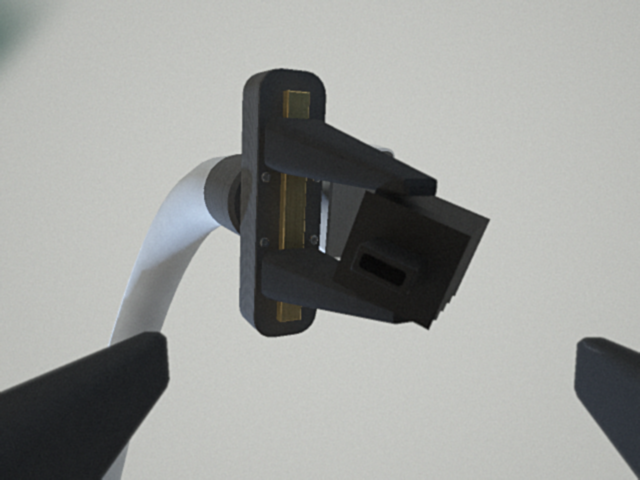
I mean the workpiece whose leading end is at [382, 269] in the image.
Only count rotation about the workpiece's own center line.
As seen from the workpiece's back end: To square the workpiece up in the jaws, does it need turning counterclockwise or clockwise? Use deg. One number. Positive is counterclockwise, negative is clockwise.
-18
